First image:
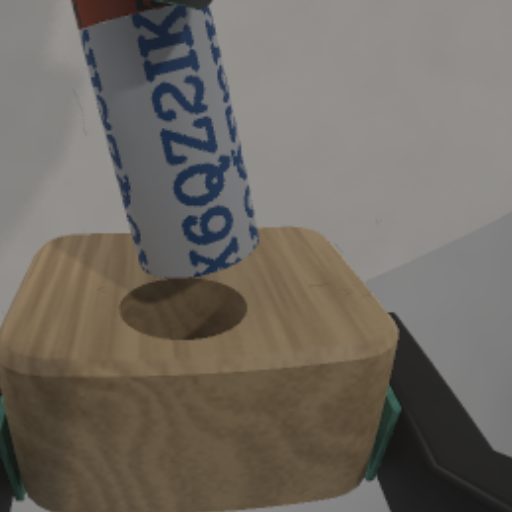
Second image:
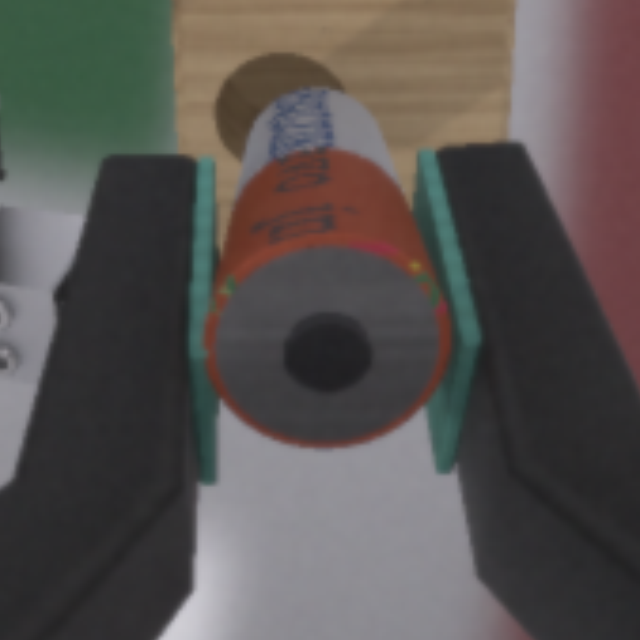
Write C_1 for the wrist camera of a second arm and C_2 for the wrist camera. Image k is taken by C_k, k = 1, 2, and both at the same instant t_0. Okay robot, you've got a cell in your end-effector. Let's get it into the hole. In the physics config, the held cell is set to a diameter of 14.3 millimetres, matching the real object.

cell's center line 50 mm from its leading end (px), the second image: (327, 348)
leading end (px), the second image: (315, 153)
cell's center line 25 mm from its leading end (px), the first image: (149, 40)
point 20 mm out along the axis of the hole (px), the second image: (276, 200)
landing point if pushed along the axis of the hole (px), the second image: (315, 133)
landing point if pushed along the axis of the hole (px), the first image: (199, 291)
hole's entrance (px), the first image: (183, 305)
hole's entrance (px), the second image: (282, 115)

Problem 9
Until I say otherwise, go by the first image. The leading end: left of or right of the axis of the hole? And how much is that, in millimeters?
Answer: right, 1.9 mm

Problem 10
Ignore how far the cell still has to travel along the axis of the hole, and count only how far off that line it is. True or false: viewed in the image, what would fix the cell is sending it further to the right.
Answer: False
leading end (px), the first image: (199, 251)

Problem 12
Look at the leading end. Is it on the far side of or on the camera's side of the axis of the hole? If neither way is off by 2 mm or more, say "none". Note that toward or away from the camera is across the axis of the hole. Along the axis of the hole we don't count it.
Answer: far side

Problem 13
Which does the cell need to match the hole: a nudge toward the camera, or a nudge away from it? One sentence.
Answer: It needs a nudge toward the camera.
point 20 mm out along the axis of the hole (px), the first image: (181, 133)

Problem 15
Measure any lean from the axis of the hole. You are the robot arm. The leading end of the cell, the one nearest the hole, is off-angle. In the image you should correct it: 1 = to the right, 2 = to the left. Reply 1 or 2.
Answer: 2

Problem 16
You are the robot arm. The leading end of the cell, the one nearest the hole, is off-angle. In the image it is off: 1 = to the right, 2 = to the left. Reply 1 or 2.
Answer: 1

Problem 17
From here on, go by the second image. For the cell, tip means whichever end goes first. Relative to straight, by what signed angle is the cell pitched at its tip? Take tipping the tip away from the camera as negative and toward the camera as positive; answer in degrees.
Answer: -12°
